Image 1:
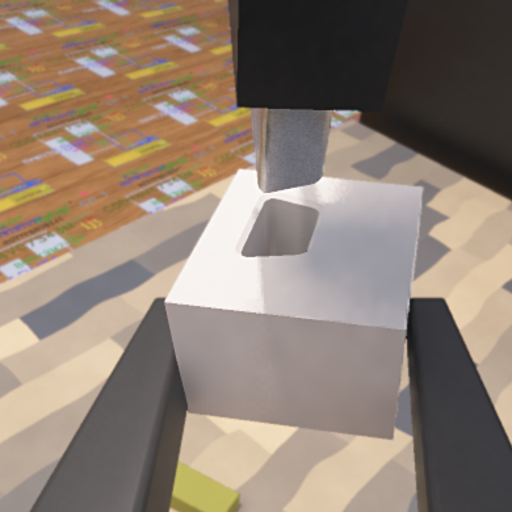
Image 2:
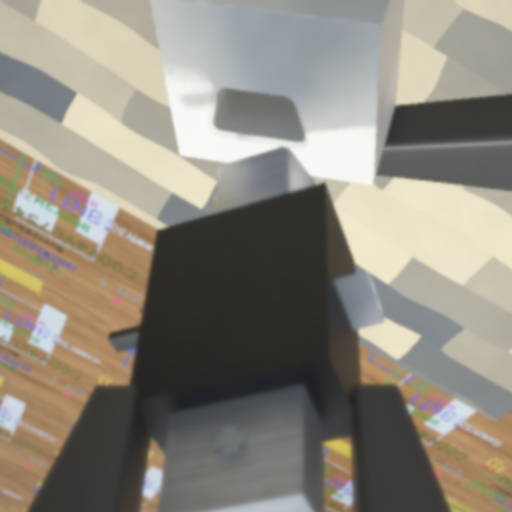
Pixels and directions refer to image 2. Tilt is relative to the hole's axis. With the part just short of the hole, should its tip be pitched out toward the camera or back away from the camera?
Out toward the camera
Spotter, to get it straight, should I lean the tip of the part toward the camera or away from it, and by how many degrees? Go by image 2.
Toward the camera, 14°
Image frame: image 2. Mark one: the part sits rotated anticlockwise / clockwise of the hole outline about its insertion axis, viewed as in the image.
anticlockwise
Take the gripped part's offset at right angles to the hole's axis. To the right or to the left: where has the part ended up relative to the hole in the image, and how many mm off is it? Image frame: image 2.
To the right, 4.3 mm
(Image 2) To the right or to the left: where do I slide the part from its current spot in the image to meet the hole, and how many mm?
To the left, 4.3 mm
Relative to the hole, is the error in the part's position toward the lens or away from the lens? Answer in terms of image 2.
Toward the lens
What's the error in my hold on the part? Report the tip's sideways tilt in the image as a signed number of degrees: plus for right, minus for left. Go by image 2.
-10°
